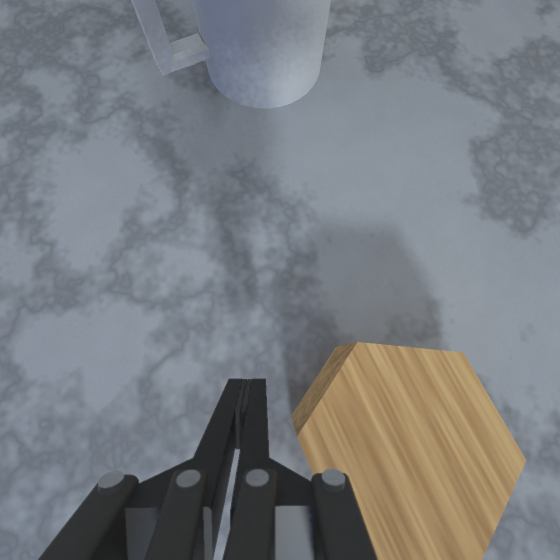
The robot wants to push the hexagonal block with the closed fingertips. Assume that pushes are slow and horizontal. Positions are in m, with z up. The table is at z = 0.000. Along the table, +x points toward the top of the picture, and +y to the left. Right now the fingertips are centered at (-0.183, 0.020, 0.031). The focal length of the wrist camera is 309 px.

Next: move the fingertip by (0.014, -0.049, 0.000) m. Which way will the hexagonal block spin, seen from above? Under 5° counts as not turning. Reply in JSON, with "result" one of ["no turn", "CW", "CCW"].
{"result": "CW"}

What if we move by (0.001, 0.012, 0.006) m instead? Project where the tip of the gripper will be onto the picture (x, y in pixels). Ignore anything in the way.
(213, 393)

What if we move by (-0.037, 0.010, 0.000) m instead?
(214, 508)

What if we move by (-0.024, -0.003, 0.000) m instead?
(253, 467)
